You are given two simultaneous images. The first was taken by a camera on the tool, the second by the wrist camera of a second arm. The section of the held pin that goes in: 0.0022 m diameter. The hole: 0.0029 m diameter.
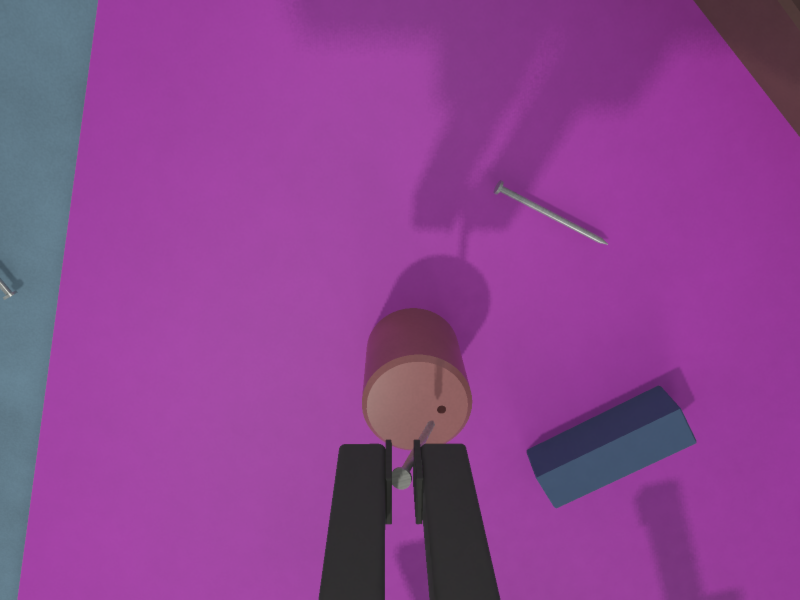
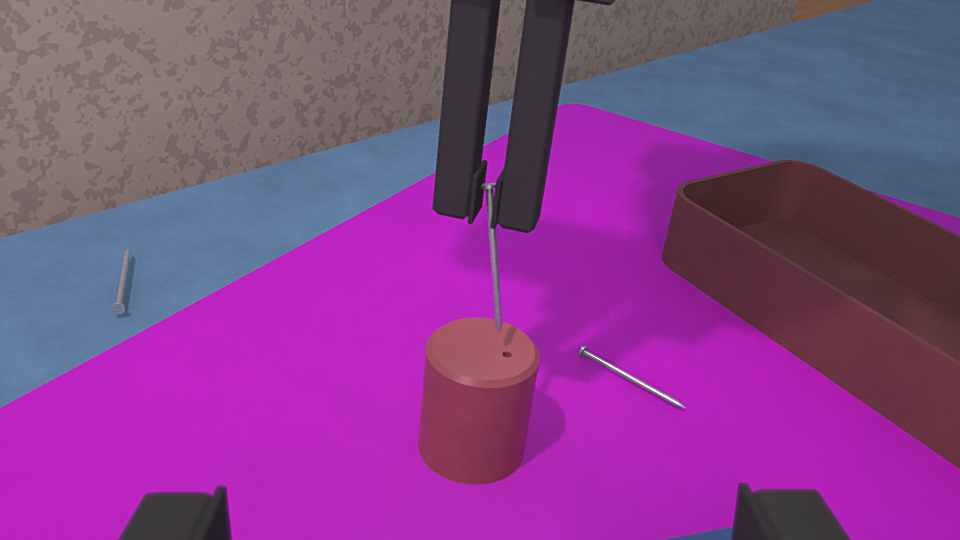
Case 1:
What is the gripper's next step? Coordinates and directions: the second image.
Tilt the held pin's tail end 11° right and 18° towards the camera, pivoting on its tip. Move the held pin 3.1 mm right and 0.6 mm towards the camera. Then guide it straight in.
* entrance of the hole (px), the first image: (441, 409)
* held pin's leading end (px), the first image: (432, 421)
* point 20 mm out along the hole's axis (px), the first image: (447, 447)
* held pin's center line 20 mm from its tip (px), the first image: (420, 442)
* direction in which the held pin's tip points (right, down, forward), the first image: [0.22, -0.08, 0.97]
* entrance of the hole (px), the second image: (507, 354)
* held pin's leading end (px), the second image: (499, 333)
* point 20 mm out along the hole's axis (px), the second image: (514, 299)
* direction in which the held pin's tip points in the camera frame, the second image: [0.07, 0.97, 0.22]
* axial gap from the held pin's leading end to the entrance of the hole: 6.8 mm
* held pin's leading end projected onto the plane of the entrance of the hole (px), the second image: (497, 351)
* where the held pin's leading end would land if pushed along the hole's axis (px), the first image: (431, 409)
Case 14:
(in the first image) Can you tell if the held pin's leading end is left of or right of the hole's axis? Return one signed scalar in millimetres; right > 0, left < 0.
-3.1
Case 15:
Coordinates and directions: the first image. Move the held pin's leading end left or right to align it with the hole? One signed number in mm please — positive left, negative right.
-3.1
